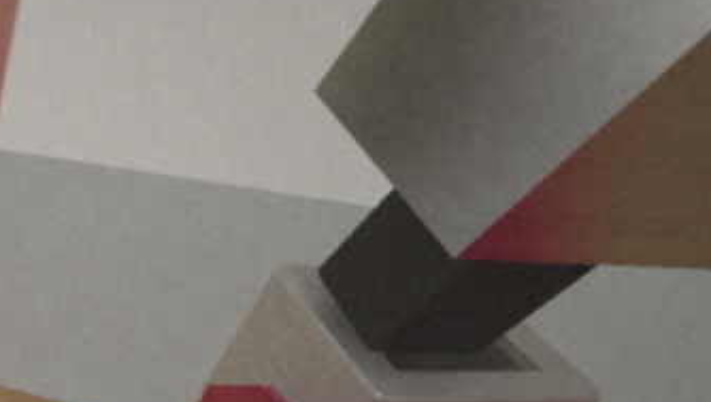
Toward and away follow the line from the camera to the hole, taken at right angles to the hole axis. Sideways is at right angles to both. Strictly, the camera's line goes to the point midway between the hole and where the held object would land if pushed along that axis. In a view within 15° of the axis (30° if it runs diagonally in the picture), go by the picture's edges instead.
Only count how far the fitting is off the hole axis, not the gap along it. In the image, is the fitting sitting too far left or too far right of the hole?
Left
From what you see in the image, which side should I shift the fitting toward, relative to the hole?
The right
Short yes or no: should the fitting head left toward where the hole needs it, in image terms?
No
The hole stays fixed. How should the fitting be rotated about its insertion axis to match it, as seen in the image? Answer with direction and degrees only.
clockwise 3 degrees
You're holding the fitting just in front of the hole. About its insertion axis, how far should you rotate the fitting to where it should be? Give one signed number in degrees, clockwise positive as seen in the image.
+3°
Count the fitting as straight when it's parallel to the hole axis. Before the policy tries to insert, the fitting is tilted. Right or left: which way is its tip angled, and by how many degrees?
Left, 9 degrees
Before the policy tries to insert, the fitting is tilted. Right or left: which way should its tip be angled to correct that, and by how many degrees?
Right, 9 degrees
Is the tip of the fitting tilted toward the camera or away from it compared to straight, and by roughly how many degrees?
Away from the camera, 2°
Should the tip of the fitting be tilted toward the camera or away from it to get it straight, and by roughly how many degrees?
Toward the camera, 2°
